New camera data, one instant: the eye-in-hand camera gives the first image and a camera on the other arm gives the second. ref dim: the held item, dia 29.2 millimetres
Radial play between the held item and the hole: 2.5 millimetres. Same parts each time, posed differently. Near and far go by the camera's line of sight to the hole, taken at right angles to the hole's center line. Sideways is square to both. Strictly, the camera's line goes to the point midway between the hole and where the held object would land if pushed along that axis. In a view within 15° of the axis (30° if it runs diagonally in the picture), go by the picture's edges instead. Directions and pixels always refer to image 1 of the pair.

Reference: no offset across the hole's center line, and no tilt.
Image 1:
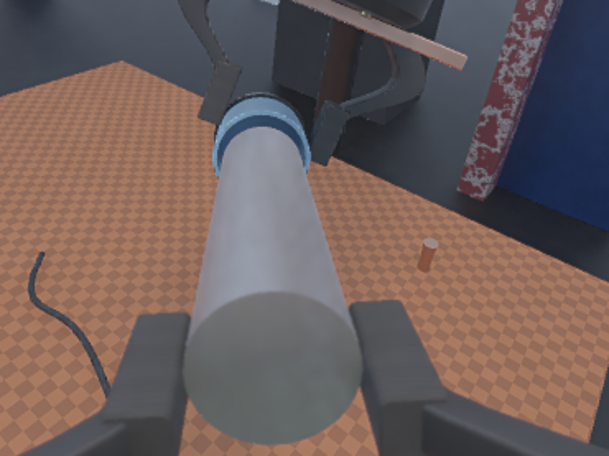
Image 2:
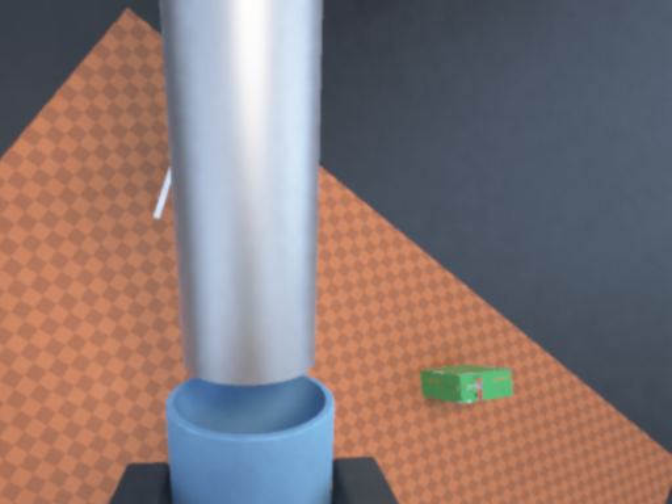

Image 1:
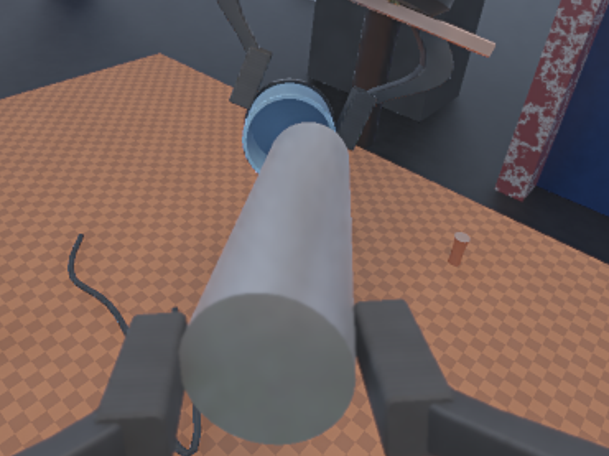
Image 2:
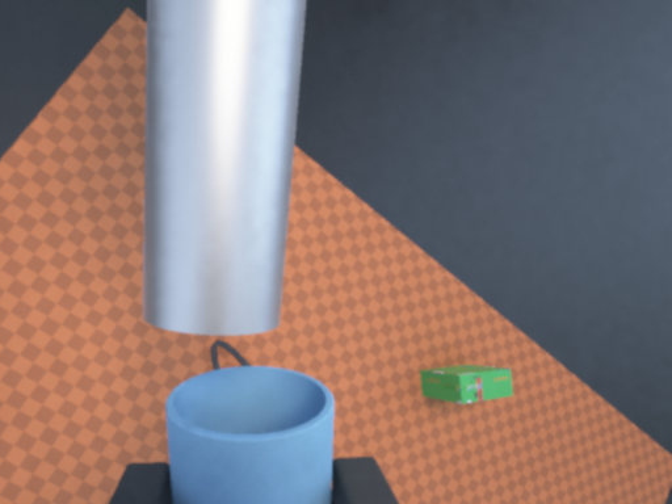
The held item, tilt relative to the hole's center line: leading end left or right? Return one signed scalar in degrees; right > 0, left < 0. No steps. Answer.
6
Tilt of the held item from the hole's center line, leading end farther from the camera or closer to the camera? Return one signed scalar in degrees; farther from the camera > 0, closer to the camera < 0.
0
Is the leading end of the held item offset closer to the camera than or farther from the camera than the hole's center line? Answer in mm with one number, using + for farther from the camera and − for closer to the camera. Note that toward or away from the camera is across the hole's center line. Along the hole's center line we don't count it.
3.0
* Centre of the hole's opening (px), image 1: (289, 140)

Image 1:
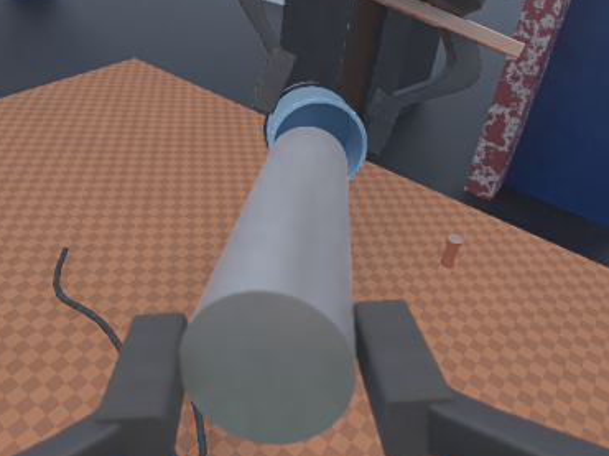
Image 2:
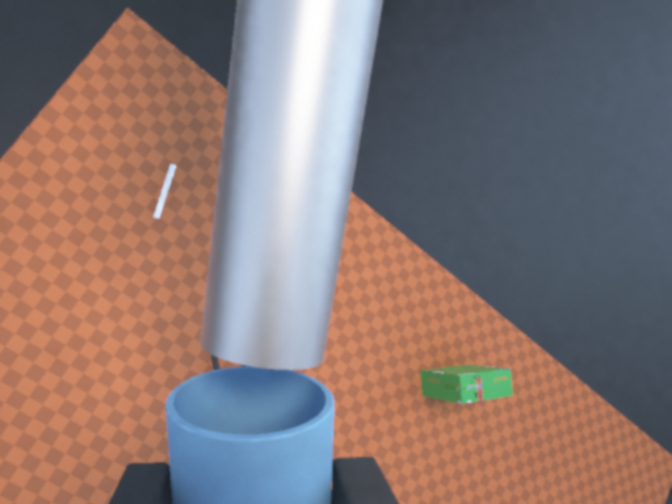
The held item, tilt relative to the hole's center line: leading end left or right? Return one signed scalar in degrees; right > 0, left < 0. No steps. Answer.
9
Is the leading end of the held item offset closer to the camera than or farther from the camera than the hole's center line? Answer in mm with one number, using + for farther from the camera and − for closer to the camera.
2.3
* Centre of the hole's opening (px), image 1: (318, 146)
